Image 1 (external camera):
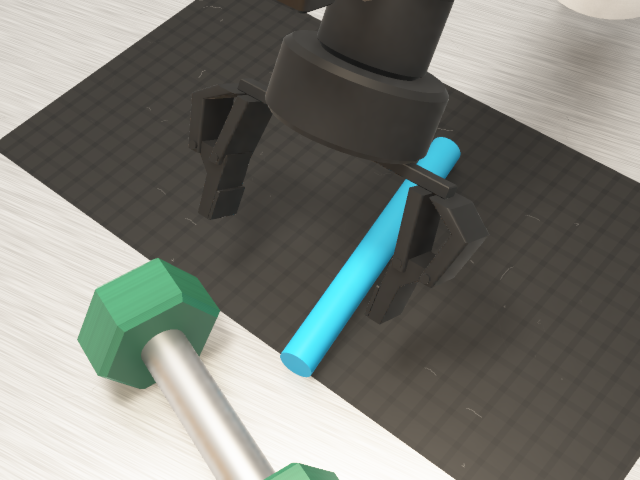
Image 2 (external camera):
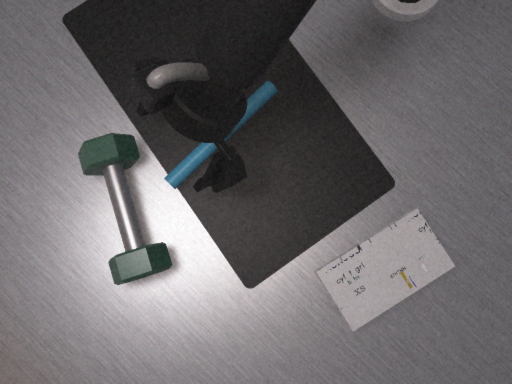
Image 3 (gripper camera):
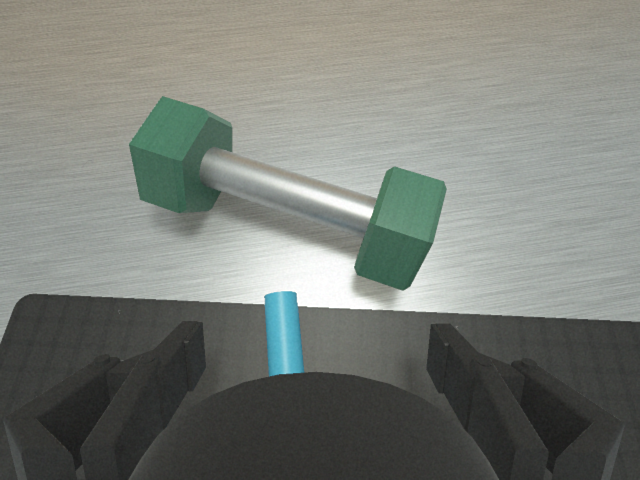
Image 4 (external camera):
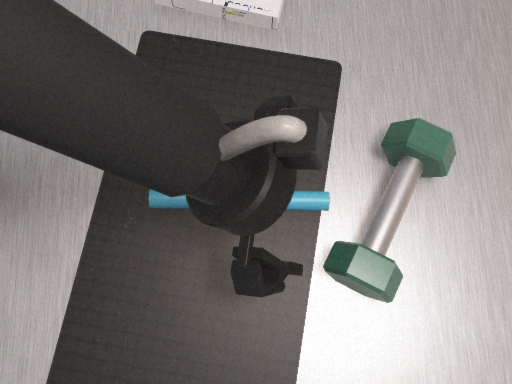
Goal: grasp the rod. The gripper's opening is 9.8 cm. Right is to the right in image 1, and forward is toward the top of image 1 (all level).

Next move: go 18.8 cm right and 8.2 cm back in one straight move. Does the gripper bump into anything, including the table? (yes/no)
no
